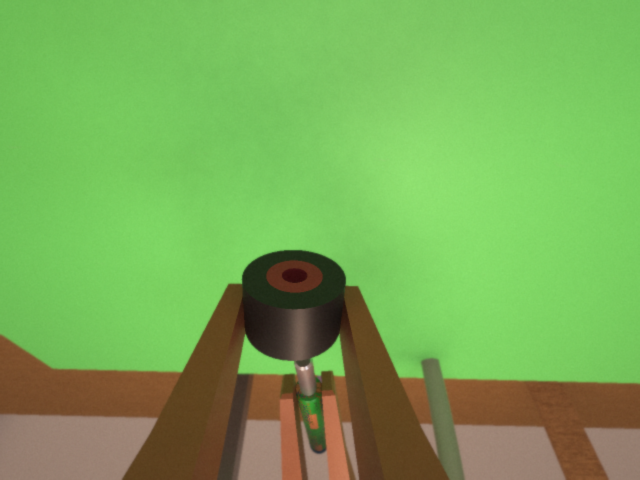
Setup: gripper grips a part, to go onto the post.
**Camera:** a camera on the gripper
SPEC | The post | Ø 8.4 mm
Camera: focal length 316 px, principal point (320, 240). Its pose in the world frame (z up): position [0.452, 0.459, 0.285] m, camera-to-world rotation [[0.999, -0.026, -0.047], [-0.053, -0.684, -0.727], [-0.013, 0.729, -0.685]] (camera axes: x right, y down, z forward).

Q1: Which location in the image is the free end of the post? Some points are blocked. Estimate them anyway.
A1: (303, 360)

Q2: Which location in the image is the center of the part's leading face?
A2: (293, 324)

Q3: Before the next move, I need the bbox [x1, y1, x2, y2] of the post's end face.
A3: [295, 353, 310, 367]

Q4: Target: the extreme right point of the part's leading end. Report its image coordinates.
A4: (338, 320)

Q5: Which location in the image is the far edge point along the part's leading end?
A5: (285, 295)

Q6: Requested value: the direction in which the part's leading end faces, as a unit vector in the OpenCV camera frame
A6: [-0.06, 0.88, 0.46]

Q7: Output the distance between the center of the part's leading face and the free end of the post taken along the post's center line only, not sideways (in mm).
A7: 30.7

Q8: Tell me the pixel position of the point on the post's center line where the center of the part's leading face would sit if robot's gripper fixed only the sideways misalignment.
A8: (295, 322)

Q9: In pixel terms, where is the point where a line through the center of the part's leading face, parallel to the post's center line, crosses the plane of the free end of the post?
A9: (300, 362)

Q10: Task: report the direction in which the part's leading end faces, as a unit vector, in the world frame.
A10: [-0.11, -0.94, 0.33]

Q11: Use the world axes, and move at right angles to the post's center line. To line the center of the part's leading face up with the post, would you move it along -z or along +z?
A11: -z

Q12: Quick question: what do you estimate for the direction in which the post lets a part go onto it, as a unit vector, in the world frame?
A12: [0.00, -1.00, 0.05]

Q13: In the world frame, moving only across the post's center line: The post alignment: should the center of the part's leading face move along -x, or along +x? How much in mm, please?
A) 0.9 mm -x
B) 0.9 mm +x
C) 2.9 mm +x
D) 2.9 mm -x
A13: B

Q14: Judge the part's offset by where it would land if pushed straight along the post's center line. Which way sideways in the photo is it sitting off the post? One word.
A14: left

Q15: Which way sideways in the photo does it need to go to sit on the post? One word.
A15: right

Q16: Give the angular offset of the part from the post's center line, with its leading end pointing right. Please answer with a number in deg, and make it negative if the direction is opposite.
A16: -10

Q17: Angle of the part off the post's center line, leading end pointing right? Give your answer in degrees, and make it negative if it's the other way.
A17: -10

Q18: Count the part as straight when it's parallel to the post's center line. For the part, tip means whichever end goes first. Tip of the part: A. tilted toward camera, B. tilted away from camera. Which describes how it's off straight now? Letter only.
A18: A

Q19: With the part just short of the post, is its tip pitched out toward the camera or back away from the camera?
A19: Out toward the camera

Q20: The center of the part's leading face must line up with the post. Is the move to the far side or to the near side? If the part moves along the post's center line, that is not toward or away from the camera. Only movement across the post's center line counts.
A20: far side

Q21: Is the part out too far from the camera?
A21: No
